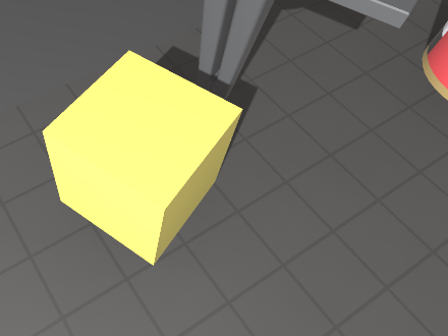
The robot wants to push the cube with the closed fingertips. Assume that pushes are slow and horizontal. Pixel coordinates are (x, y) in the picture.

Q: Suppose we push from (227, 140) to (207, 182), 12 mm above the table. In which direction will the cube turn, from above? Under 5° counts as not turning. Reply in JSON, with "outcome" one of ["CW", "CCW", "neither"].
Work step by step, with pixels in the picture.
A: In the picture, it goes mostly down.
The center of mass is at (141, 160). Projected to the push's height, it's at (140, 177).
The push's line passes right of the center of mass.
Pushing down, right of the center of mass, turns it clockwise.
Answer: {"outcome": "CW"}
